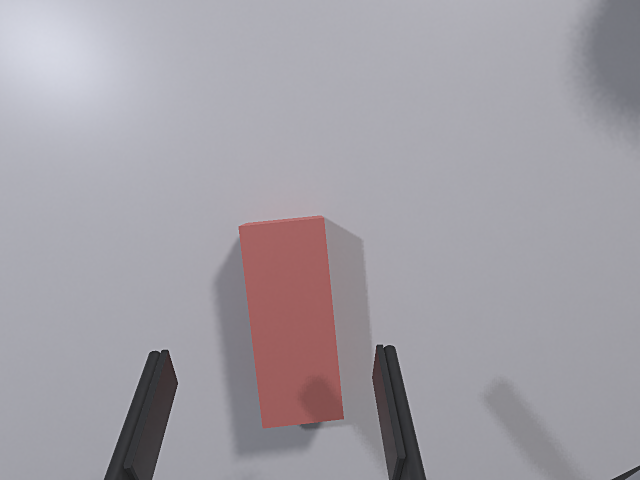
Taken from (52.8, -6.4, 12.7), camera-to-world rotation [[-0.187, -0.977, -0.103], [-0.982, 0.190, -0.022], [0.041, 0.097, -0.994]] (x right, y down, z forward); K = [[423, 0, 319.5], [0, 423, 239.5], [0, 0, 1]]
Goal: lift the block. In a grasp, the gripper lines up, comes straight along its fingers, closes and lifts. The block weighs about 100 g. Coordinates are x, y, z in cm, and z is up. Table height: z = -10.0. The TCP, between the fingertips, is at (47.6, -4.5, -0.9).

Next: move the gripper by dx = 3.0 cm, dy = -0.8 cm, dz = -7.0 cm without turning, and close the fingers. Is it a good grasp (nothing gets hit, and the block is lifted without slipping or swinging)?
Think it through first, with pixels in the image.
Open fingertips: (221, 248) and (356, 246)
Their height above the table: 2.1 cm
Way in: clear.
The fingers overlap it by 1.3 cm from their tips.
Width at the pads: 4.1 cm
Once gripped, the pads press on it head-on.
Weight: about 100 g
Center of mass: (293, 317)
The pads can hold that.
Answer: Yes
